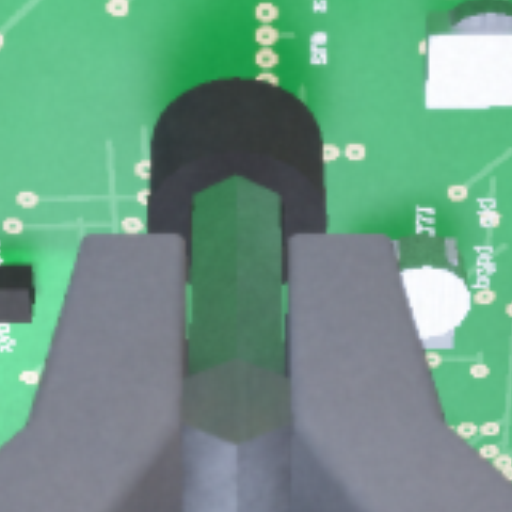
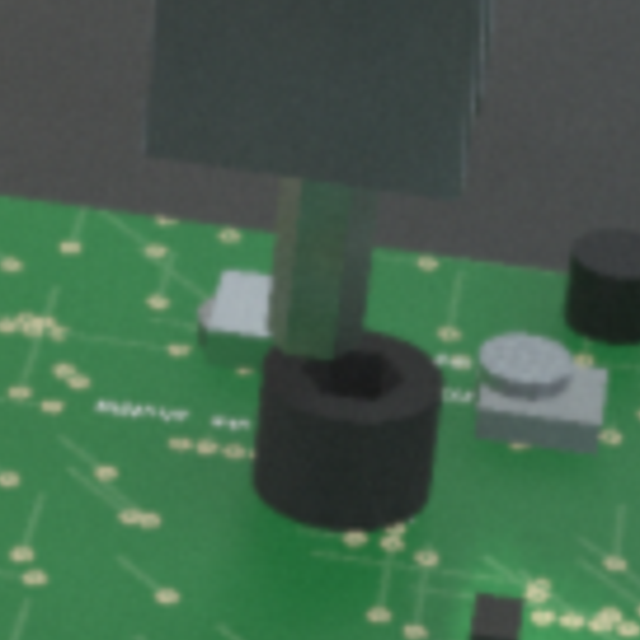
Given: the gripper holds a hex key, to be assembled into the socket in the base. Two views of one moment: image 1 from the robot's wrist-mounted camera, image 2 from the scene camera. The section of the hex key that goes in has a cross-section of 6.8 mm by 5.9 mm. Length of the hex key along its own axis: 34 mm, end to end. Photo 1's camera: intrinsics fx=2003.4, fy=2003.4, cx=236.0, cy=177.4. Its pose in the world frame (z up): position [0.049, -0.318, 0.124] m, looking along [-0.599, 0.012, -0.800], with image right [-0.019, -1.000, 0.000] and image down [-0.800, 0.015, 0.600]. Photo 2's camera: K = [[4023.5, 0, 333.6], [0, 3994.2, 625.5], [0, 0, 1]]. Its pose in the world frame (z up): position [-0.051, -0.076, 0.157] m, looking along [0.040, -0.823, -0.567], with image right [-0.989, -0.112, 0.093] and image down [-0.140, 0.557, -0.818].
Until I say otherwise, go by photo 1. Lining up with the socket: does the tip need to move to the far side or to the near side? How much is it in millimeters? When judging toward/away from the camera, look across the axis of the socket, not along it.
far side, 3 mm
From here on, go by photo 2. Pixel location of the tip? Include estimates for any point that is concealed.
(313, 341)
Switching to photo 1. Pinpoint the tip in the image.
(236, 210)
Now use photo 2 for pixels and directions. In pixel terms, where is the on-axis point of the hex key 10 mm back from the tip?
(326, 215)
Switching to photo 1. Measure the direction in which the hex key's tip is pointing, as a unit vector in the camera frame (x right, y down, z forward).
[0.00, -0.60, 0.80]
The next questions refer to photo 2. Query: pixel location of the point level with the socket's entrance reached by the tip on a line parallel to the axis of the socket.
(310, 367)
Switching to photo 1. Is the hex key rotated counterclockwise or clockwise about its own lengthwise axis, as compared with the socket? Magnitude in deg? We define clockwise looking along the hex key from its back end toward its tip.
clockwise, 1°
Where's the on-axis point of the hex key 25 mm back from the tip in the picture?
(236, 471)
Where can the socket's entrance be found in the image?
(236, 225)
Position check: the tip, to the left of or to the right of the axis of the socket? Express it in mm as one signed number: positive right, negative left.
0
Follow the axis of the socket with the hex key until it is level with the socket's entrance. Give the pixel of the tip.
(236, 191)
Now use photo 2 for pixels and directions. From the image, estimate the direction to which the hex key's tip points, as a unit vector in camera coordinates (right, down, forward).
[-0.09, 0.82, 0.57]
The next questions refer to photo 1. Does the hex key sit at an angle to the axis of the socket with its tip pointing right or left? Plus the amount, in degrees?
0°
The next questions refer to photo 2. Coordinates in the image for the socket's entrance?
(353, 373)
